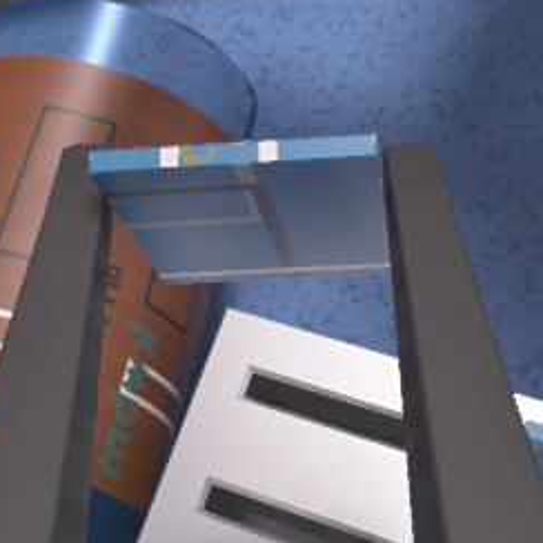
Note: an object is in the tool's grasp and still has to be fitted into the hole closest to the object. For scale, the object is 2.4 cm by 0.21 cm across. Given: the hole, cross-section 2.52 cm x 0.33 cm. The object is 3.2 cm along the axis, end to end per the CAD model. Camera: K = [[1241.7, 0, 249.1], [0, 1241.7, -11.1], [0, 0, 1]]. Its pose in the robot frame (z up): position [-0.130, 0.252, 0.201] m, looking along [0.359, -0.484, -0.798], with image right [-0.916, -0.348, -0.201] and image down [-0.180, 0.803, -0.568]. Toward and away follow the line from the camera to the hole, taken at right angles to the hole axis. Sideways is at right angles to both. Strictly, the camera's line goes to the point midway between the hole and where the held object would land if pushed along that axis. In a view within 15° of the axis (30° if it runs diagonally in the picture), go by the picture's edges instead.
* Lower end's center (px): (279, 269)
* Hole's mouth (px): (336, 411)
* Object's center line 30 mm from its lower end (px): (234, 162)
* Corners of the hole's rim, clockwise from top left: (251, 370), (433, 428), (426, 454), (242, 394)
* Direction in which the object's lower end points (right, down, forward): [0.15, 0.49, 0.86]
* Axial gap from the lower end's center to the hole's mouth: 41.0 mm
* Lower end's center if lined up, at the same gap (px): (278, 292)
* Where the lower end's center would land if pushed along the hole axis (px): (336, 391)
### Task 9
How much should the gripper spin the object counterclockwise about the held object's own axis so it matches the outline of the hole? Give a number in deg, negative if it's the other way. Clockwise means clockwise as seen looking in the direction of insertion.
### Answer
-20
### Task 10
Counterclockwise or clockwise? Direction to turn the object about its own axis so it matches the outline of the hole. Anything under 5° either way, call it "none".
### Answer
Clockwise
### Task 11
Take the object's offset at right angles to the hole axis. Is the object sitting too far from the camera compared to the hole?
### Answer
Yes
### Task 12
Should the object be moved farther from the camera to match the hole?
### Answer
No
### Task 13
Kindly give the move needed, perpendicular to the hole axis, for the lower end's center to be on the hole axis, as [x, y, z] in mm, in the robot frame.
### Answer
[-0.7, 2.4, 0.0]
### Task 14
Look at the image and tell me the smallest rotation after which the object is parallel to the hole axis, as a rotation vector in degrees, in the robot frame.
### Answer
[4, 5, 0]
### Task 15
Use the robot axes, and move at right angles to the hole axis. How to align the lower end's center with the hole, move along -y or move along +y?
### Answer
+y
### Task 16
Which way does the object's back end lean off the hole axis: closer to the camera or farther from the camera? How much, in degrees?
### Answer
Closer, 6°
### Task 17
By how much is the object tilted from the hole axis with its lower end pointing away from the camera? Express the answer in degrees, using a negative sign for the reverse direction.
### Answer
6
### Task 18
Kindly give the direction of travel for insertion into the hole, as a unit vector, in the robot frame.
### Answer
[0.00, 0.00, -1.00]
